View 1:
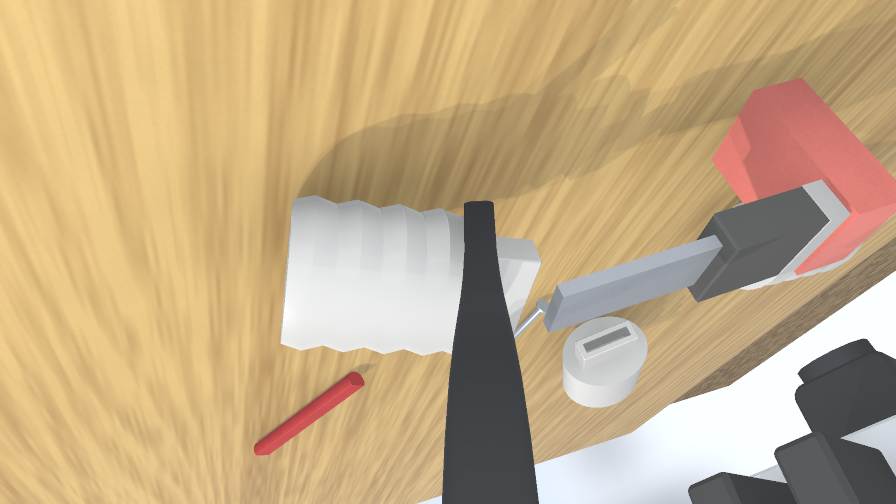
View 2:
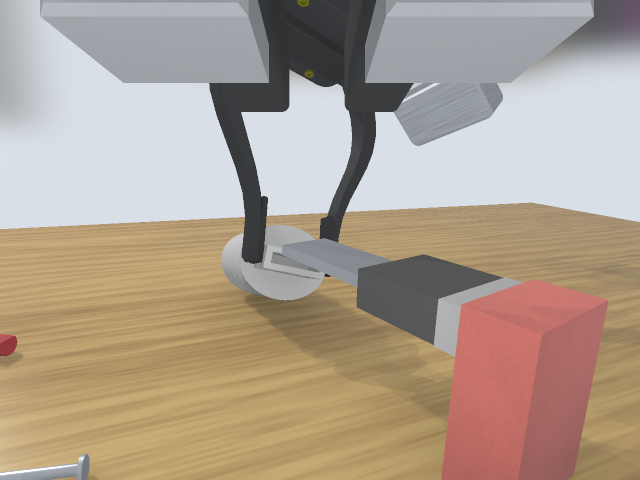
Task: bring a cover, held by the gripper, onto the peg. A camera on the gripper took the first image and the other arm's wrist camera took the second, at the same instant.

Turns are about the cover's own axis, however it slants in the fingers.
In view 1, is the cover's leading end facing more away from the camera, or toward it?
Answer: away
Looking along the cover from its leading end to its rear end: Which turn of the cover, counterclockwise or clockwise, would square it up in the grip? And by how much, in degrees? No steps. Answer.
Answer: counterclockwise, 1.7°
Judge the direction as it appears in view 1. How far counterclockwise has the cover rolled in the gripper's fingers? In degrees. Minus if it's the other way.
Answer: 1.7
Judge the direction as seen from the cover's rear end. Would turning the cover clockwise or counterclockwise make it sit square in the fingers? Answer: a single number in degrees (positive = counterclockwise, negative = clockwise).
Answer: -1.7
